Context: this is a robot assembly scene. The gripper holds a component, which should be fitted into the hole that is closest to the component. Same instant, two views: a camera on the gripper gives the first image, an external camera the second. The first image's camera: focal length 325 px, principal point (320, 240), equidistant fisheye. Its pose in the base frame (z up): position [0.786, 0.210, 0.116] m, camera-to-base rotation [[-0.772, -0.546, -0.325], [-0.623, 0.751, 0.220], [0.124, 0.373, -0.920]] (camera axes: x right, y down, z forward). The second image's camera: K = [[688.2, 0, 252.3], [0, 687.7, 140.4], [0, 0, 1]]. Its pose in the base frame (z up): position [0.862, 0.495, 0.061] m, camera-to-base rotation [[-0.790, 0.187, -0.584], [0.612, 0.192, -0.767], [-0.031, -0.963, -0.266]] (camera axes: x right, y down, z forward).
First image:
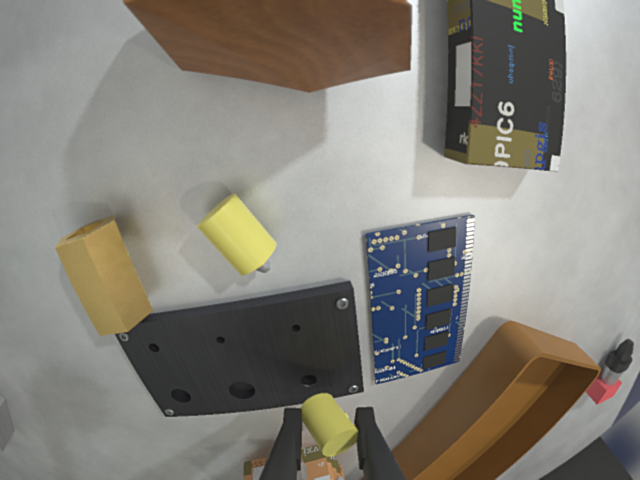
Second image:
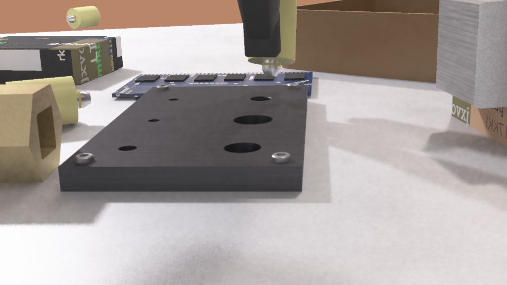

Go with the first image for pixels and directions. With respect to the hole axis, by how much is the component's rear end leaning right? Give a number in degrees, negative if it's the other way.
+20
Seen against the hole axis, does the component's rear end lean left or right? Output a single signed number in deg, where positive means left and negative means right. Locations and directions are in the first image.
-20
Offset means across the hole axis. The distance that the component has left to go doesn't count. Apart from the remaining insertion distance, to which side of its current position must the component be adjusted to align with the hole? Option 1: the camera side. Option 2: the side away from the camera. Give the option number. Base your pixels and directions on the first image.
1
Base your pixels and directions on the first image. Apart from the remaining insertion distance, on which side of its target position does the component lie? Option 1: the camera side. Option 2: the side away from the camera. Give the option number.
2
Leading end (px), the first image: (310, 398)
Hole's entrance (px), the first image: (308, 380)
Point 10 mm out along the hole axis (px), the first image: (311, 396)
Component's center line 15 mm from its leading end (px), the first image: (325, 420)
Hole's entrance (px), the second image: (260, 98)
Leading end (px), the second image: (270, 76)
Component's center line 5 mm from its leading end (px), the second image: (271, 63)
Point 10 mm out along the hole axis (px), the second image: (260, 72)
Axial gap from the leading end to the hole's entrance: 8.3 mm
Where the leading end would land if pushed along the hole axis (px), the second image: (271, 98)
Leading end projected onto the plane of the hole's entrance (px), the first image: (309, 386)
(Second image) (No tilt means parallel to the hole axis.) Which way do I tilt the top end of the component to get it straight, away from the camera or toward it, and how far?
Toward the camera, 19 degrees
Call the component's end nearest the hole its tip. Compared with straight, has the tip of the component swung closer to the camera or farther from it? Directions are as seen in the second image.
closer
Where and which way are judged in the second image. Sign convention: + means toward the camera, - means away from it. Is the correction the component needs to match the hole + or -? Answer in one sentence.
The correction is -.
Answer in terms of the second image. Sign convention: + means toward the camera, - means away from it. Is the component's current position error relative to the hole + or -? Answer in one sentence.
The error is +.
